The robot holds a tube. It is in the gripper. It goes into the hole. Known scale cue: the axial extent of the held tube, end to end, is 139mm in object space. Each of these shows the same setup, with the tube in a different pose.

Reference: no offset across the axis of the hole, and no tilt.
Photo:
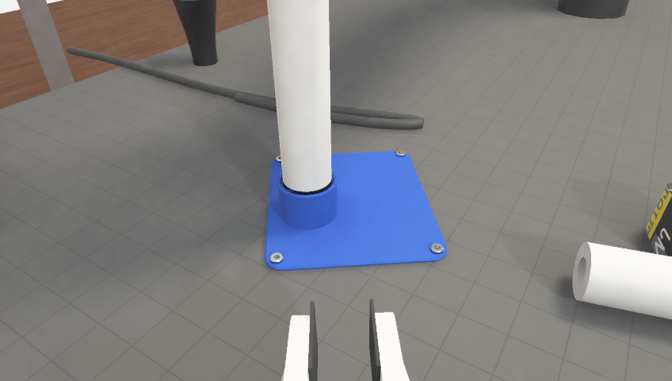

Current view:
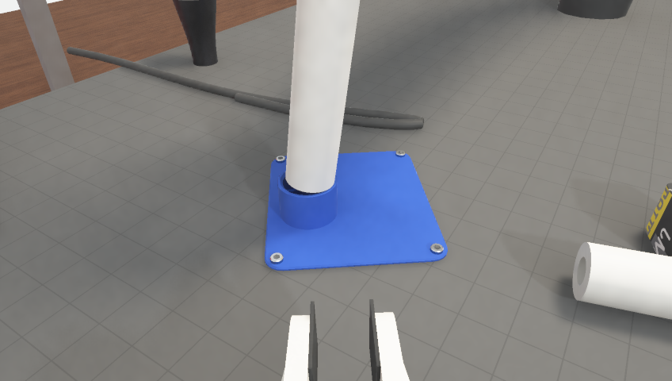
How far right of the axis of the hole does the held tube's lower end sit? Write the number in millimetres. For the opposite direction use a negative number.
+1.3
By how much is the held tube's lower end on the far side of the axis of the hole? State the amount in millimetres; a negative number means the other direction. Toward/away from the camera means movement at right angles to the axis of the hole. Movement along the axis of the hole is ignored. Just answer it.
-1.4
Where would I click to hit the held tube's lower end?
(310, 178)
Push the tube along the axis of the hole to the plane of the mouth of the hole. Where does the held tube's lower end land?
(310, 180)
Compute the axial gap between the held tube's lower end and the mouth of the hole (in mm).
1.6 mm

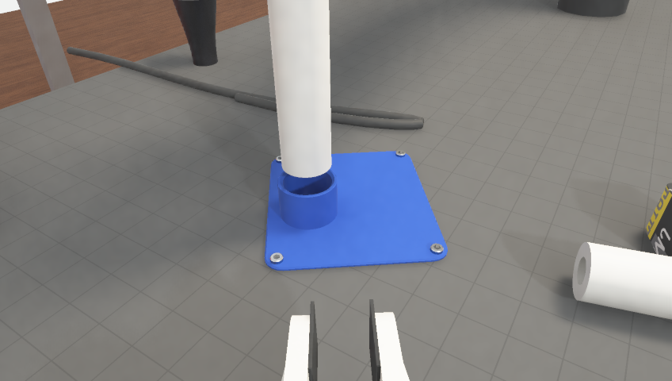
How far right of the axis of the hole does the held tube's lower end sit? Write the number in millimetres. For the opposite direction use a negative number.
+0.1
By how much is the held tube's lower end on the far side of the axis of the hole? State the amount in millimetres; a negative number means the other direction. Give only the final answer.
+0.1
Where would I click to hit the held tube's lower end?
(306, 164)
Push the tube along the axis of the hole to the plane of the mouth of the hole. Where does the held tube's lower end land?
(307, 179)
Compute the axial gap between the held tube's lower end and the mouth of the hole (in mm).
8.3 mm

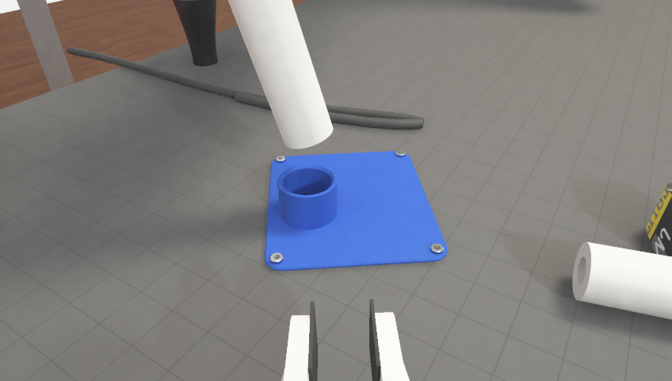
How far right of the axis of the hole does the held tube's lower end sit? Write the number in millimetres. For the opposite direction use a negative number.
+1.7
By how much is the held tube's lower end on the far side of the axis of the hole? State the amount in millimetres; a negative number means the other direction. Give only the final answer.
+3.9
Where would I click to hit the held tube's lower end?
(308, 135)
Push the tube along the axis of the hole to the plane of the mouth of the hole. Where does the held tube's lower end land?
(310, 174)
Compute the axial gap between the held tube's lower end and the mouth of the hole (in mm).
21.0 mm

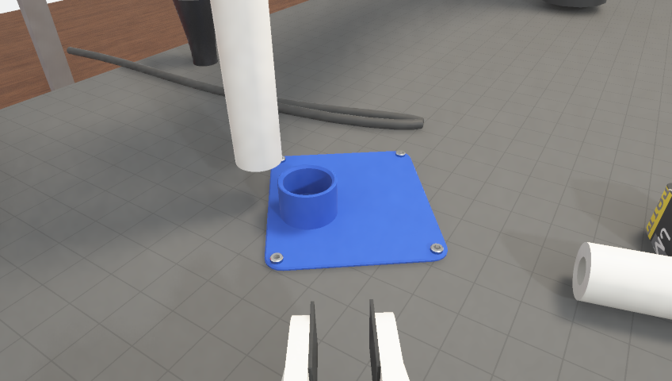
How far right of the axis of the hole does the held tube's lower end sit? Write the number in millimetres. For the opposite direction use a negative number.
-22.0
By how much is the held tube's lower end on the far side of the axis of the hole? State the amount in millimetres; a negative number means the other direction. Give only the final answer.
+18.2
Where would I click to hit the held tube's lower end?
(259, 159)
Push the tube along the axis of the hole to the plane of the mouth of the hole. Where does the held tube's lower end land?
(259, 163)
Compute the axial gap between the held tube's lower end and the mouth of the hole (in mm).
2.1 mm

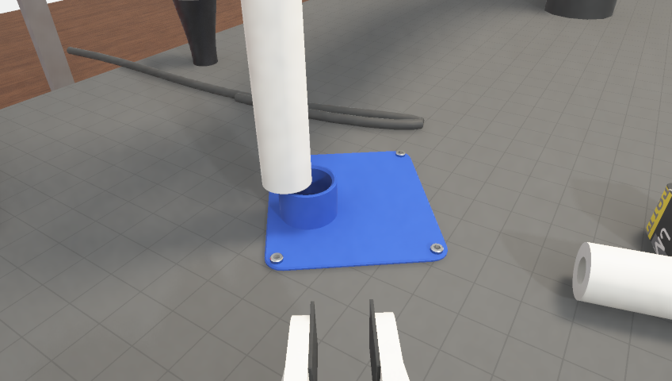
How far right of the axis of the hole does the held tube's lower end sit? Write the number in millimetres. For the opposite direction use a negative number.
-9.3
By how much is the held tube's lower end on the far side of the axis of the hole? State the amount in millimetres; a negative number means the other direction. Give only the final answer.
-2.2
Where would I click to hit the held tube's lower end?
(287, 181)
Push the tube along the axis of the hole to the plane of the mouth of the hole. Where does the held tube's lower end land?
(287, 183)
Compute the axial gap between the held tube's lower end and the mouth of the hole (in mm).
1.0 mm

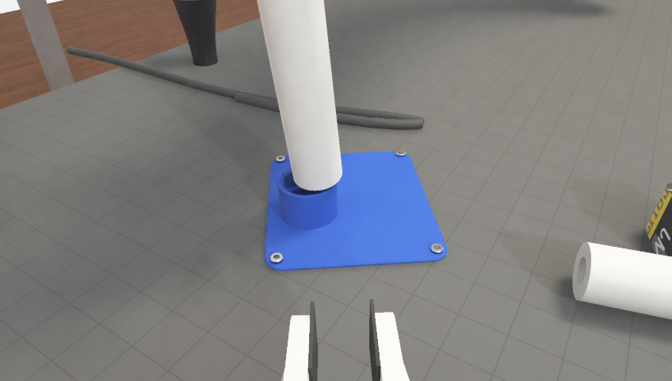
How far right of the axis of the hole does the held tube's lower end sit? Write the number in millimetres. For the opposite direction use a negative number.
+4.9
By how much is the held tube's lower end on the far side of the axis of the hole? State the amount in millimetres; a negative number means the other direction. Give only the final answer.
-1.2
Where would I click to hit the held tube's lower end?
(317, 173)
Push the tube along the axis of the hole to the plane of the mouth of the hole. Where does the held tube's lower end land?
(318, 180)
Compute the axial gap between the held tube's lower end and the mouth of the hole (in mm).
3.6 mm

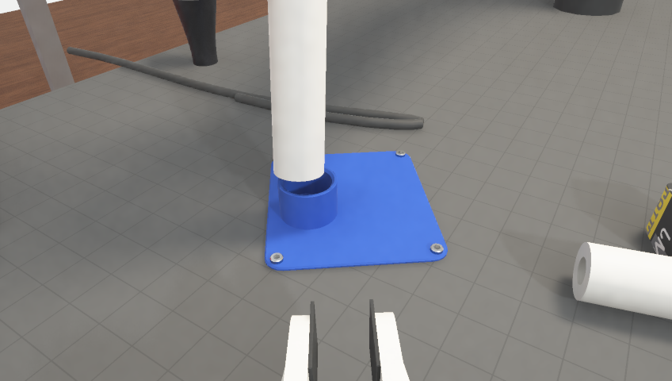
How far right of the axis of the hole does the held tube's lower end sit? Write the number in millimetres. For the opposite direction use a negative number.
-3.6
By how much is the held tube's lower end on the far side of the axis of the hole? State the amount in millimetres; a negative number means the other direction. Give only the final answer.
-3.9
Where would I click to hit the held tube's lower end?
(299, 170)
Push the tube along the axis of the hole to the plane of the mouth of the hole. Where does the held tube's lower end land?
(299, 184)
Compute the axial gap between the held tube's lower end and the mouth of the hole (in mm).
7.3 mm
